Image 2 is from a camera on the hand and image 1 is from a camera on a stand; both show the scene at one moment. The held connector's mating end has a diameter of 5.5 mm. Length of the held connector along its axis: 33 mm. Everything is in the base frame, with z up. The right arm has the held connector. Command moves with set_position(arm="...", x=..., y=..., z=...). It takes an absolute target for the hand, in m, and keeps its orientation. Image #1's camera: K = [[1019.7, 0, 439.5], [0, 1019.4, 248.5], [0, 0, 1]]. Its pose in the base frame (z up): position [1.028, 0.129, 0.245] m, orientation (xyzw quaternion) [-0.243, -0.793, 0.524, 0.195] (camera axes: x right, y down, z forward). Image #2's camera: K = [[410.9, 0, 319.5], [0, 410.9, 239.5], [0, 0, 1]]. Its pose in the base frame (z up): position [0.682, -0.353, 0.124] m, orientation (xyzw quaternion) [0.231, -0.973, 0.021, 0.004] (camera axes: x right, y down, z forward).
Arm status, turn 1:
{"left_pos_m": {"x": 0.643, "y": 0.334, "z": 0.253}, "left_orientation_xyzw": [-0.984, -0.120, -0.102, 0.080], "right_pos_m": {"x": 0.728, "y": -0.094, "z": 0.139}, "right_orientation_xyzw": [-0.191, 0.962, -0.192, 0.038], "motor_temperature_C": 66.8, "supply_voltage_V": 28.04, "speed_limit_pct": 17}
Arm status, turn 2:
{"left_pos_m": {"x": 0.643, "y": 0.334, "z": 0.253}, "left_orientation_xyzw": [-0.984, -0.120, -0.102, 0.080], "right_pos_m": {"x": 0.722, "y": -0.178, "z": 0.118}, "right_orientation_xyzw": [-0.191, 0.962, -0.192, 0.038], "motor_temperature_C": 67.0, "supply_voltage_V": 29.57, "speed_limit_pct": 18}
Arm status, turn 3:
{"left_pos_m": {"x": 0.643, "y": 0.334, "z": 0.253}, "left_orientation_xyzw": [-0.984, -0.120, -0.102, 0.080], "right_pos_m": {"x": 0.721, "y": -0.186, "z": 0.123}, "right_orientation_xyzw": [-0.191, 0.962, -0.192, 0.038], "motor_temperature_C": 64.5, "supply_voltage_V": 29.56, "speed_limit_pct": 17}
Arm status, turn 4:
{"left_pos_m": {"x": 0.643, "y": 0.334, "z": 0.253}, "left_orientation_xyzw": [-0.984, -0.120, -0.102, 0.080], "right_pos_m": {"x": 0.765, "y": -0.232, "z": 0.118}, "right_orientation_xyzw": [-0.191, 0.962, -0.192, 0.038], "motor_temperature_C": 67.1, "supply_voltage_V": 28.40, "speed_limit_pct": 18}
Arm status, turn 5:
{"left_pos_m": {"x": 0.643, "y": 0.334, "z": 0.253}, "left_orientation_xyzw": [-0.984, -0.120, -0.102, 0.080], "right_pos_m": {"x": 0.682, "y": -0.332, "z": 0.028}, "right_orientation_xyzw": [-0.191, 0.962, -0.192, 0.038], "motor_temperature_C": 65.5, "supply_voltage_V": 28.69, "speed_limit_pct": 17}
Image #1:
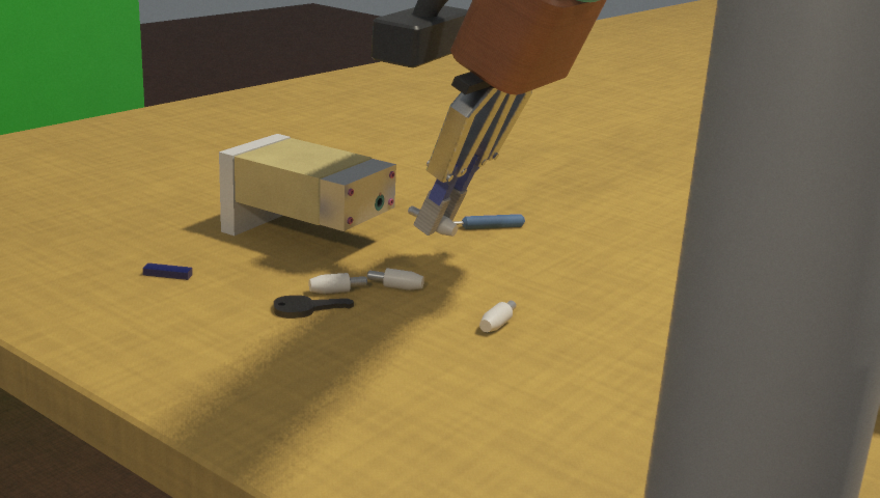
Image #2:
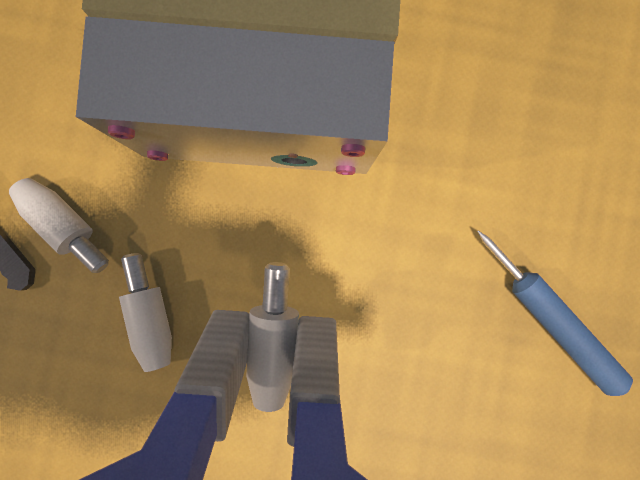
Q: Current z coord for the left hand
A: 0.253 m
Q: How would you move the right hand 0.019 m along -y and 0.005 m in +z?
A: set_position(arm="right", x=0.682, y=-0.351, z=0.033)
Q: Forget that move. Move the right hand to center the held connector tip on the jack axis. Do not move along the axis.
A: set_position(arm="right", x=0.680, y=-0.333, z=0.027)
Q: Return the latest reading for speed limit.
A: 17%
